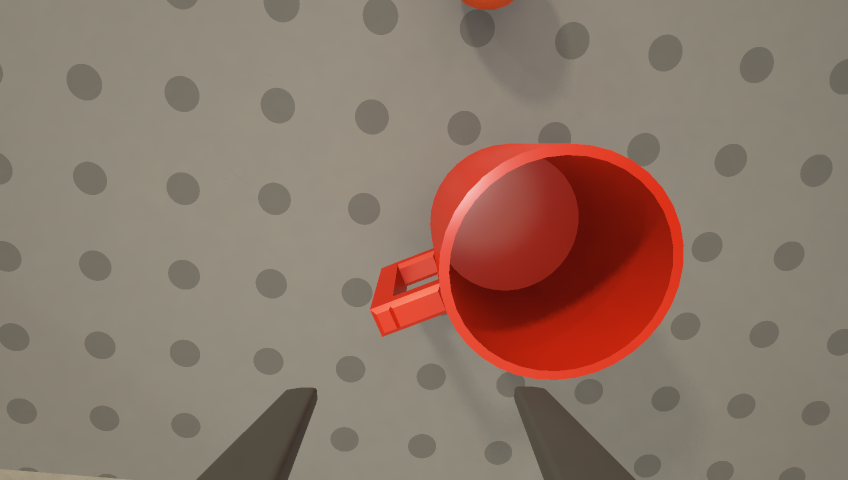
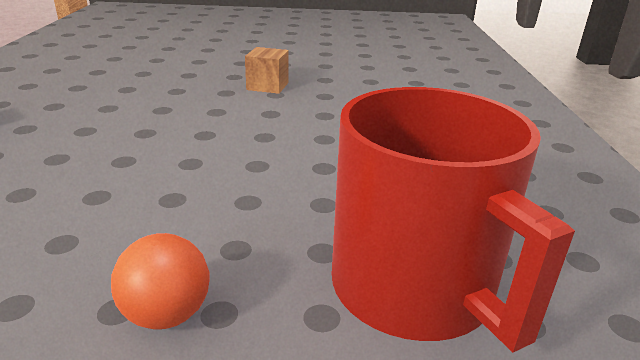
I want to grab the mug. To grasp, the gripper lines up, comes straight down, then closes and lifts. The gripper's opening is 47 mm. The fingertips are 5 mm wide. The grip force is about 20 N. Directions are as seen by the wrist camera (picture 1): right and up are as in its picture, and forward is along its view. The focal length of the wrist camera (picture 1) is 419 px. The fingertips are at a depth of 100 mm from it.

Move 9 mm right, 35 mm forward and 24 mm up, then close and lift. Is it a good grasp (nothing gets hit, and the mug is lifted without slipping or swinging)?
No

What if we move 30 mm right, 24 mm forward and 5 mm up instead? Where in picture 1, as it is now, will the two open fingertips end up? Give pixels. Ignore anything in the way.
[438, 347] and [595, 346]

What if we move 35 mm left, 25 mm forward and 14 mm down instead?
[219, 412] and [377, 411]

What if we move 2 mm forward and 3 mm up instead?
[319, 379] and [512, 378]

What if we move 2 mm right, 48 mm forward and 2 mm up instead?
[357, 337] and [490, 336]

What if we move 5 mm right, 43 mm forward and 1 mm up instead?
[364, 346] and [502, 346]

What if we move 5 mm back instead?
[312, 402] and [518, 400]

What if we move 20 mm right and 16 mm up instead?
[400, 326] and [597, 325]

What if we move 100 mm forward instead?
[370, 317] and [469, 316]
